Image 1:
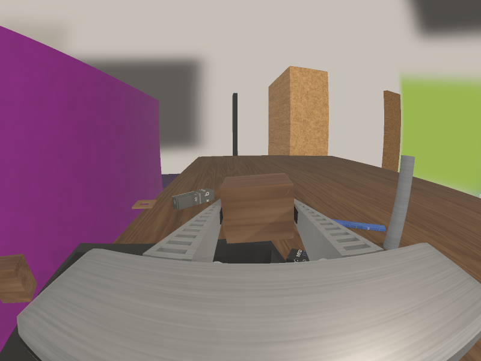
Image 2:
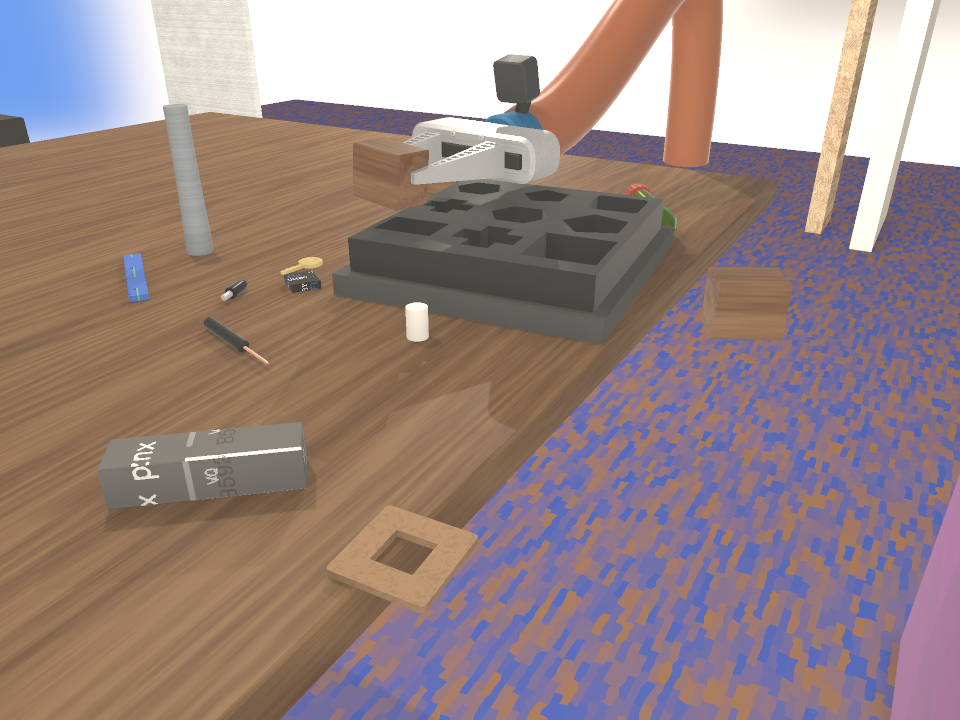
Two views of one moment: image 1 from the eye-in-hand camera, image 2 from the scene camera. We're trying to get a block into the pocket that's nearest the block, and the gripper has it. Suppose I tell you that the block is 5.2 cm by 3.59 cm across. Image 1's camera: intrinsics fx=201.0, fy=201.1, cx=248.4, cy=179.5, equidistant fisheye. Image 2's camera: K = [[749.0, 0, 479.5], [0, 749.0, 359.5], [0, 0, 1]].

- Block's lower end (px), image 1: [259, 231]
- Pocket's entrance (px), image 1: [248, 266]
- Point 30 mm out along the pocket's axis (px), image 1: [248, 235]
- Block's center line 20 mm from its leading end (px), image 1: [257, 209]
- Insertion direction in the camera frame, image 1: [0.00, 0.98, 0.22]
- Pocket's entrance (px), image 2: [411, 225]
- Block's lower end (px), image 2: [389, 199]
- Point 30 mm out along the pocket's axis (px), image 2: [410, 191]
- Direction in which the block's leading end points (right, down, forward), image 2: [-0.08, 0.88, 0.48]
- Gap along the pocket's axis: 25 mm
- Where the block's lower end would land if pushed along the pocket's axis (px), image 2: [391, 228]
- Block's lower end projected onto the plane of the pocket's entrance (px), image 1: [258, 255]
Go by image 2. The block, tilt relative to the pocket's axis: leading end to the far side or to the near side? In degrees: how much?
Far side, 2 degrees
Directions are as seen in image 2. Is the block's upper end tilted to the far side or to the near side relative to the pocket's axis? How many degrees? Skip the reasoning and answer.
Near side, 2 degrees
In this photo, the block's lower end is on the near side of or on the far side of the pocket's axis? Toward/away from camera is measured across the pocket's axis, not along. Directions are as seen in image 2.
Near side
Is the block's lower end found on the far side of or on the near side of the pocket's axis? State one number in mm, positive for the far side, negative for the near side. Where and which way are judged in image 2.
-5
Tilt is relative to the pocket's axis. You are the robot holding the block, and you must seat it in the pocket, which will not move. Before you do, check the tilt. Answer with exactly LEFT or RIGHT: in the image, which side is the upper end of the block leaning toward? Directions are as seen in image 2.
RIGHT
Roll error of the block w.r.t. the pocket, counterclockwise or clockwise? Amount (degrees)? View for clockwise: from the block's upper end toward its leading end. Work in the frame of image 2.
Clockwise, 14 degrees
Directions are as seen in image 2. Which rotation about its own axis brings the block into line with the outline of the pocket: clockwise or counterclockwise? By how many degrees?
Counterclockwise, 14 degrees
